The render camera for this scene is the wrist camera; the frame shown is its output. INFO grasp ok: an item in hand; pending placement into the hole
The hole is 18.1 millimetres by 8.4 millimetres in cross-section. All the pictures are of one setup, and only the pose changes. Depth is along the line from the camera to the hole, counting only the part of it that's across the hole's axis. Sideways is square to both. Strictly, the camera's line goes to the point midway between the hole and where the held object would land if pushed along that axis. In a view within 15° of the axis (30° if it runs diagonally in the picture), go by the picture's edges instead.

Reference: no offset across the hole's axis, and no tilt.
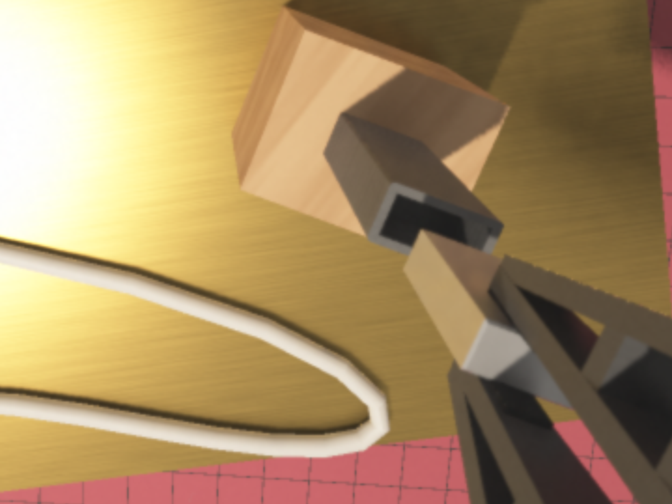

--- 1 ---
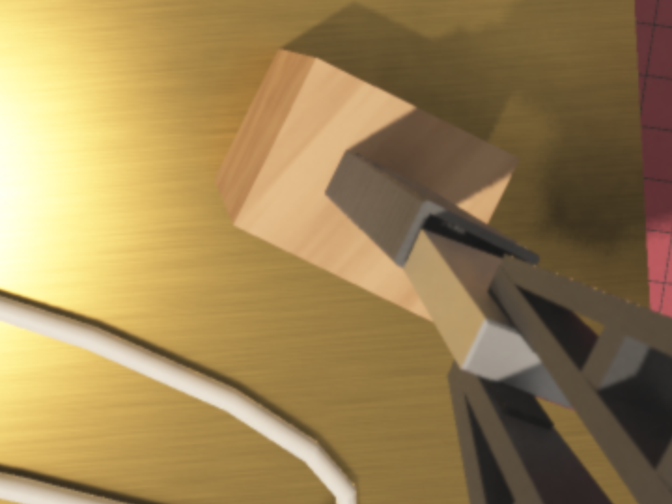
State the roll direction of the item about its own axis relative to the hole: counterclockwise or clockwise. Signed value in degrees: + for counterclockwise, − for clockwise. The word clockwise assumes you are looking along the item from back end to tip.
6

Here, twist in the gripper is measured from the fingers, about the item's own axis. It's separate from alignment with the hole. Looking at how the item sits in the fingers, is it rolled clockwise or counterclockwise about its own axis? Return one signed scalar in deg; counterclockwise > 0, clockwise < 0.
0

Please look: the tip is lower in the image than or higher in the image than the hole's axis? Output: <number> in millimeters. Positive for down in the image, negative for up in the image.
0.3

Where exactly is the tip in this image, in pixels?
[461, 266]

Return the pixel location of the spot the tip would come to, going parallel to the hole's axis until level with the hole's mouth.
[455, 262]

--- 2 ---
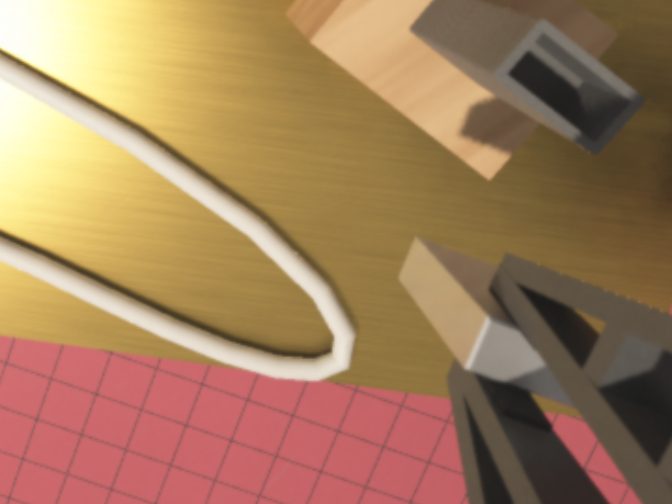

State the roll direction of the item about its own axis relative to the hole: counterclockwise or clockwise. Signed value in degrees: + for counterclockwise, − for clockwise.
17

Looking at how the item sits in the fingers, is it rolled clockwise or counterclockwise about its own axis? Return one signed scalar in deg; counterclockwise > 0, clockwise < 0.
0

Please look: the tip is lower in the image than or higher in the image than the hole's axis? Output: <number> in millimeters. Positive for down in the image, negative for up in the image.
29.9

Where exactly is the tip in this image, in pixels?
[455, 274]

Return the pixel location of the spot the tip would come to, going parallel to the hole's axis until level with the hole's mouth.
[449, 265]

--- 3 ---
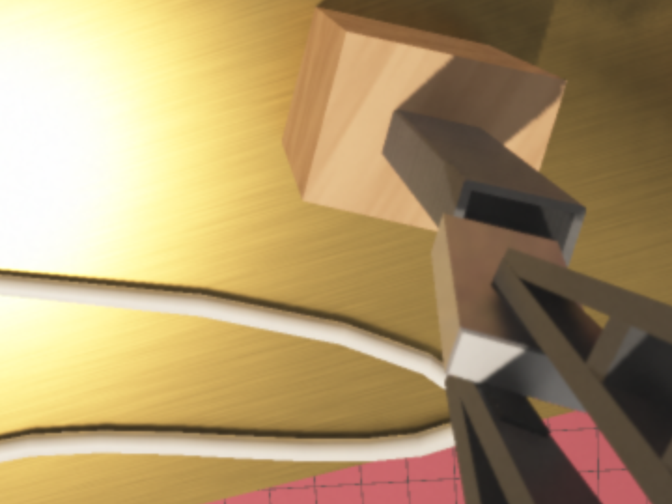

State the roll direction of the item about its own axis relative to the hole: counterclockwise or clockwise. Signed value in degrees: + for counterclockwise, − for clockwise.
3

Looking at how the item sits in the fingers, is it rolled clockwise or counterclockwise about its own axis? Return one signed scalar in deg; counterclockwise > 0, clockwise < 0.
10

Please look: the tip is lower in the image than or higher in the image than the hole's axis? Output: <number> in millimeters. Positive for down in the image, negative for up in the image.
-1.2

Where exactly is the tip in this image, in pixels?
[492, 245]

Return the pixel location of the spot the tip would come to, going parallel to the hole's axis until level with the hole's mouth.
[466, 216]

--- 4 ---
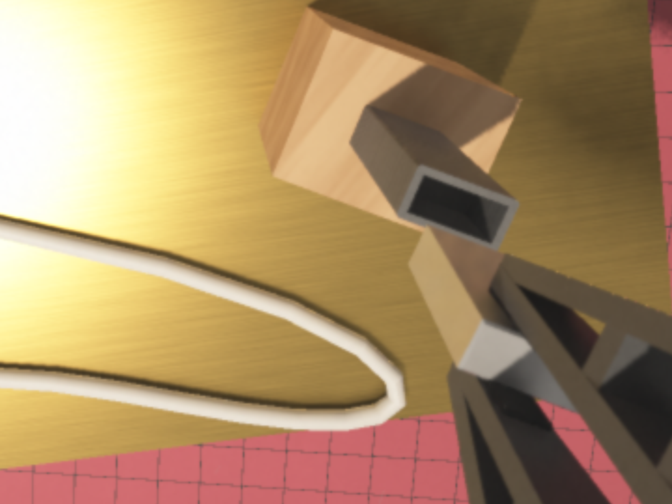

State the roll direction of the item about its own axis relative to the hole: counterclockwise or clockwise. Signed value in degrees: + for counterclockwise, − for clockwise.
0

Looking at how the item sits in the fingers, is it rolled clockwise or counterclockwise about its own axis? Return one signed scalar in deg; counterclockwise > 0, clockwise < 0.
0

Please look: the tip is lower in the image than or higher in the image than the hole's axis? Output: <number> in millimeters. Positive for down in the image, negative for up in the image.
-2.8

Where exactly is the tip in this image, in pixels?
[467, 262]

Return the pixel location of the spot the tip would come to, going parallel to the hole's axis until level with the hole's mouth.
[414, 194]

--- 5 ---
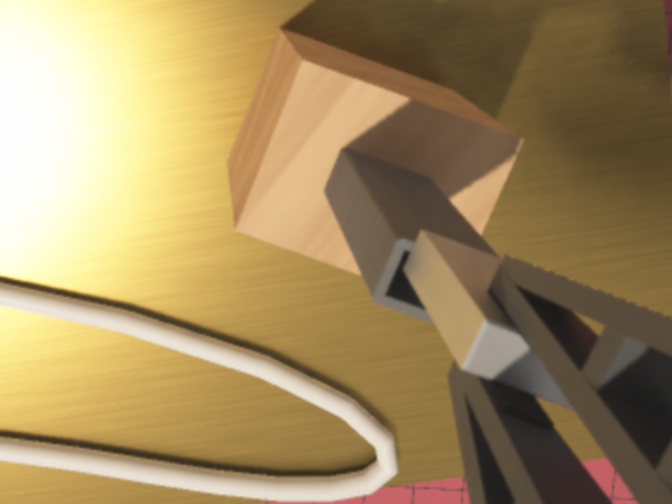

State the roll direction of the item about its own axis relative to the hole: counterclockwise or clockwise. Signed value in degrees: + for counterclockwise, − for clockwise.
-1

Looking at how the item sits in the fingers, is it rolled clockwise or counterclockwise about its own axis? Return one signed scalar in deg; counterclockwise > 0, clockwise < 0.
0

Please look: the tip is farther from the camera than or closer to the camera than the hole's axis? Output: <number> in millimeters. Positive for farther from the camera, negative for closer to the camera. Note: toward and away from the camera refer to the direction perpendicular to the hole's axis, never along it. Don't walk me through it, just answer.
-2.4

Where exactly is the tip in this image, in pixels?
[461, 266]

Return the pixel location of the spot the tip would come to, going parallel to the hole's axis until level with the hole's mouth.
[461, 266]

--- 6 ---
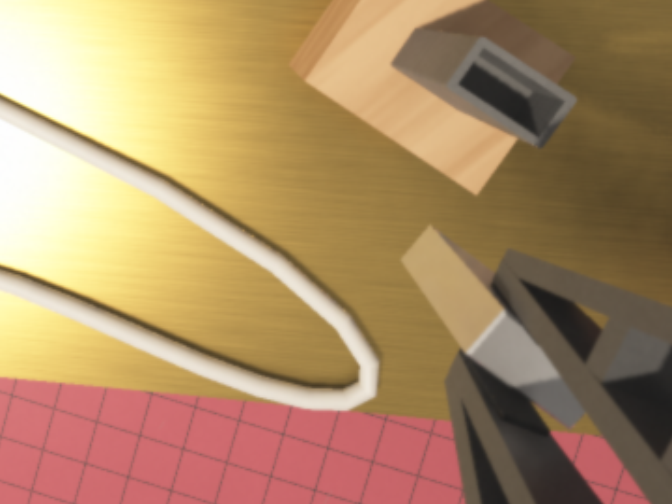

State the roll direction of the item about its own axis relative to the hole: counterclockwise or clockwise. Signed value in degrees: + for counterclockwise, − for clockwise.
-4

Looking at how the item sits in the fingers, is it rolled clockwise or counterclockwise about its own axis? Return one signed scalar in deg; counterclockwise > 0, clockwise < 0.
-17

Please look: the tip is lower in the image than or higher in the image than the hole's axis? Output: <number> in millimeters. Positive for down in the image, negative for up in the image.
26.0

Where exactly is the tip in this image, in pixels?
[455, 271]

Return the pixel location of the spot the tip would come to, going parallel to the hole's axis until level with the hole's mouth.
[417, 227]

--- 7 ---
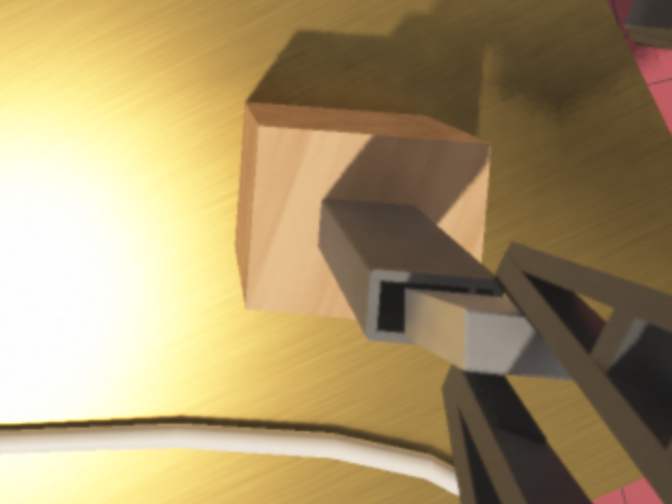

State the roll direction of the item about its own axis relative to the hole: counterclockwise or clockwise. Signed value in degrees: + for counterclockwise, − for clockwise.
0

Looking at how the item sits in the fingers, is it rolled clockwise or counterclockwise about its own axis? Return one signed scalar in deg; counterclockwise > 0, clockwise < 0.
18

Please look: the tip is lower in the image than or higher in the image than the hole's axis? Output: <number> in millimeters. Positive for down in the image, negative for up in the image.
0.3

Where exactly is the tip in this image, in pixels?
[458, 317]

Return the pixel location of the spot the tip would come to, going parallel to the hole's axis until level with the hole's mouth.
[454, 312]
